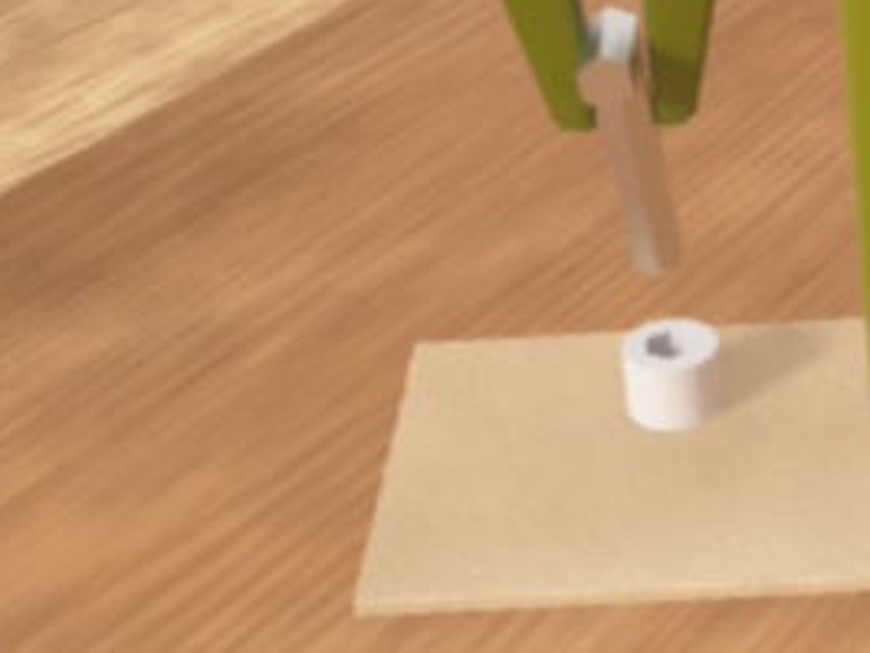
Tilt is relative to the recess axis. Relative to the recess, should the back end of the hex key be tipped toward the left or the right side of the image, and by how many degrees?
Toward the right side, 6 degrees
